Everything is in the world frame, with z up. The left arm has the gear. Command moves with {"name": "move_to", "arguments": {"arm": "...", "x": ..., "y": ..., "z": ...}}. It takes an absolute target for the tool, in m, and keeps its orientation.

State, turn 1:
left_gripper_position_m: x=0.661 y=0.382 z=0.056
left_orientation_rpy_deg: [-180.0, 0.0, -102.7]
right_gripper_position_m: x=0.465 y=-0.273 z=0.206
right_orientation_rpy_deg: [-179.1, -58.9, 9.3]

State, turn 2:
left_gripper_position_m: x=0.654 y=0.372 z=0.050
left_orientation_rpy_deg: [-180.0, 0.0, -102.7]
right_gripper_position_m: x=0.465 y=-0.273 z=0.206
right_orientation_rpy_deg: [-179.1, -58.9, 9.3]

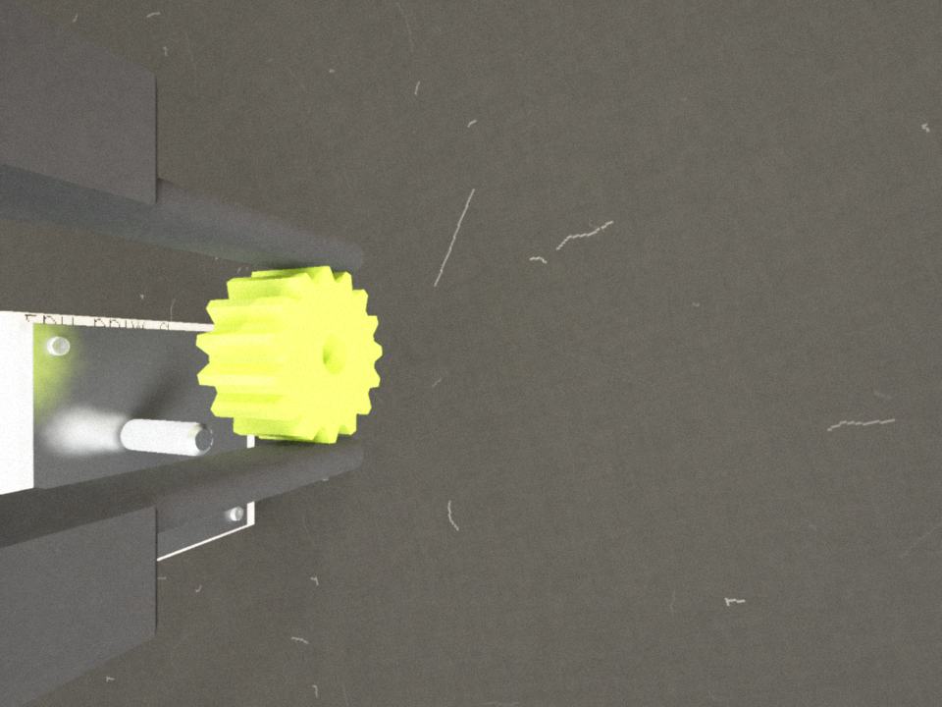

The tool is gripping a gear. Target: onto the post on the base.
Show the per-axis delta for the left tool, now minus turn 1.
x=-0.007 y=-0.010 z=-0.006

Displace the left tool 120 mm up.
{"name": "move_to", "arguments": {"arm": "left", "x": 0.654, "y": 0.372, "z": 0.170}}

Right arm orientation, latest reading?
[-179.1, -58.9, 9.3]
